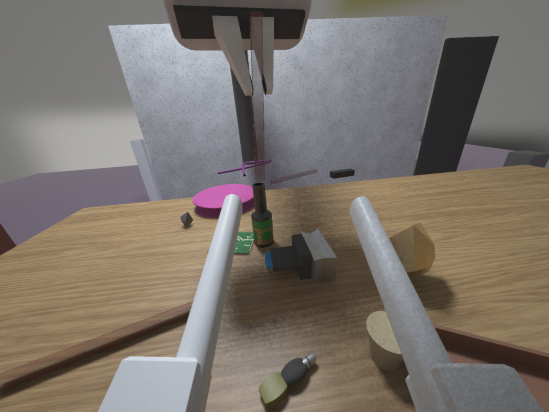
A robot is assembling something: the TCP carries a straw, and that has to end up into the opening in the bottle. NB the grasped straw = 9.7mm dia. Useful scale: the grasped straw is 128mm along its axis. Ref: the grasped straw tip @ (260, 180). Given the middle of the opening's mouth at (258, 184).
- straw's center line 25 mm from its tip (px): (259, 154)
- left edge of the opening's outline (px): (253, 184)
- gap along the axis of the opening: 7.1 mm
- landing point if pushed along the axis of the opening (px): (260, 187)
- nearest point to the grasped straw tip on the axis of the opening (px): (257, 177)
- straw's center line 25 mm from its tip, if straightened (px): (257, 154)
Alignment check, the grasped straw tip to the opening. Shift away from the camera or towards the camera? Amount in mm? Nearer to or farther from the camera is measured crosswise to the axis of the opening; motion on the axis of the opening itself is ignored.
Hard to tell from this view: somewhere between 3.0 mm towards and 11.0 mm away. I'd look again from closer, or from another side.
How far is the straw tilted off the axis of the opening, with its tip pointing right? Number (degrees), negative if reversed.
-3.8
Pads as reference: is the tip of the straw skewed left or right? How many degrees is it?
4.0 degrees left
